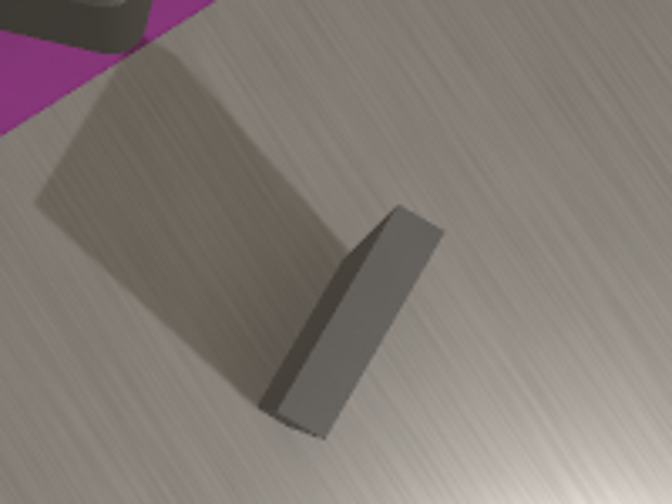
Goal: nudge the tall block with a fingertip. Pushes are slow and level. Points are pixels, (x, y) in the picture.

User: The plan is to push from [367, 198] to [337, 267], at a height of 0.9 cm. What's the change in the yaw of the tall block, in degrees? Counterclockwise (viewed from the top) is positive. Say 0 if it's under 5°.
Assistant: 0
